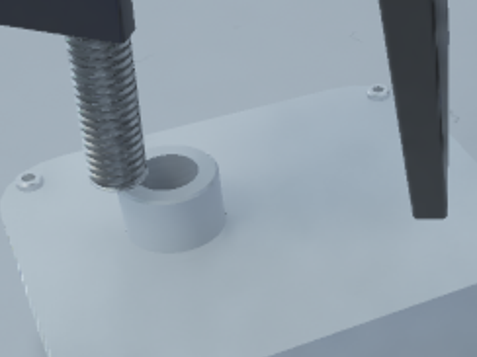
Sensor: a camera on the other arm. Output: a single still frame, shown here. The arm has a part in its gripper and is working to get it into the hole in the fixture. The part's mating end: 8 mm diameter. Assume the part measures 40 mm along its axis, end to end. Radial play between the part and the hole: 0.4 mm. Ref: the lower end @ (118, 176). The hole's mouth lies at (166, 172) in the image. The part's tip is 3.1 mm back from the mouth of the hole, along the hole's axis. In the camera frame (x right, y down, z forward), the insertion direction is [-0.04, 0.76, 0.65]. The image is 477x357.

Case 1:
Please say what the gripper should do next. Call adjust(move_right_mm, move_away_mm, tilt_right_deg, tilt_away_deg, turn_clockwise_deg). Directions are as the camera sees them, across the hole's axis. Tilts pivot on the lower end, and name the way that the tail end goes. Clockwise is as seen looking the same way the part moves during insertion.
adjust(6.5, 3.6, -3, 2, 0)

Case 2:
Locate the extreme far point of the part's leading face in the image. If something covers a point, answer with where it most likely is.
(115, 159)

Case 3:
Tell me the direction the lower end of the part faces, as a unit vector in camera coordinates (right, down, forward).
[-0.11, 0.74, 0.66]

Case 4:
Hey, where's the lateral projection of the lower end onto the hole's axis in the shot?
(163, 153)

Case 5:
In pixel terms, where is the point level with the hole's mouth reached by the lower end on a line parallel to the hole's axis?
(122, 194)
